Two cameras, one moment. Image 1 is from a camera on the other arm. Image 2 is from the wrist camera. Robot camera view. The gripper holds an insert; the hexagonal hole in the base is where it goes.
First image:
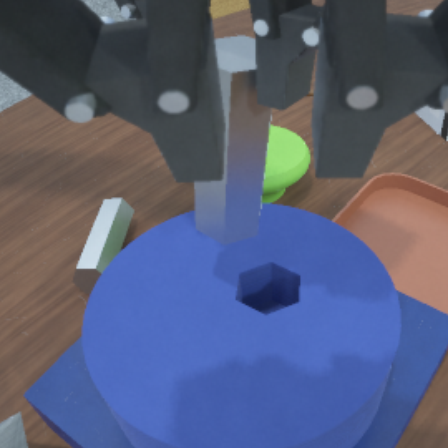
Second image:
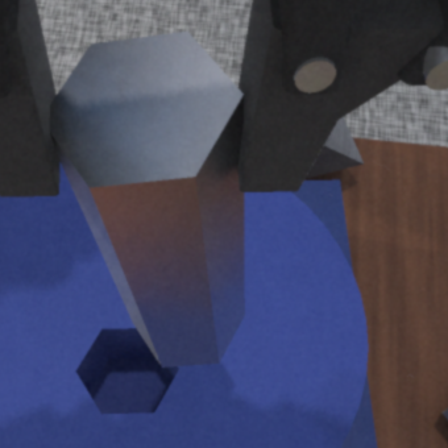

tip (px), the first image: (228, 219)
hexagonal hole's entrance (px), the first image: (268, 287)
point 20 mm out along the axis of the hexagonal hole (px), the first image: (267, 254)
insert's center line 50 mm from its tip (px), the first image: (233, 116)
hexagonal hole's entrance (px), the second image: (127, 369)
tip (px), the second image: (188, 319)
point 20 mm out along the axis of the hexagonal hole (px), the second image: (124, 346)
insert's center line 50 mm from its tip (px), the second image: (163, 207)
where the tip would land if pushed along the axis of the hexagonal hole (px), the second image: (183, 362)
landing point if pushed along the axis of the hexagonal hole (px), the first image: (234, 274)

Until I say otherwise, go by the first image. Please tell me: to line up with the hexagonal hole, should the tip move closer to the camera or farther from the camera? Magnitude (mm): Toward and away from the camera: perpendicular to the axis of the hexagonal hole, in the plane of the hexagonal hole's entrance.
closer, 9.4 mm

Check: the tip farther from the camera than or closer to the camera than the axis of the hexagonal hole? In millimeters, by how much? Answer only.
farther, 9.4 mm

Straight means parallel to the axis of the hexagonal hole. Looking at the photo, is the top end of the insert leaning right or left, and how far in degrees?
Right, 6°

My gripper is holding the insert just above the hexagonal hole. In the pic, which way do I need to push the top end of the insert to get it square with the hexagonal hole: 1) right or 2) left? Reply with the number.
2

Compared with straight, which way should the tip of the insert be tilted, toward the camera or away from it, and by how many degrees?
Toward the camera, 5°

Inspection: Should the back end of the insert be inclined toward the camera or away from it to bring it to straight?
The back end should be inclined 5° away from the camera.

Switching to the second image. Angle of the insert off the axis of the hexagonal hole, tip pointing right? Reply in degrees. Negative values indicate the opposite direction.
+8

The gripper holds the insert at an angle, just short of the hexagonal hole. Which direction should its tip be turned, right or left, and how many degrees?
Left, 8 degrees

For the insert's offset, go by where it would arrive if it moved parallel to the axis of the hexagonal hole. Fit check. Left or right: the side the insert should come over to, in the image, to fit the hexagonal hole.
Left

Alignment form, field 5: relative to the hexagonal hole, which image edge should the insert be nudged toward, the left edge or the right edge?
Left edge
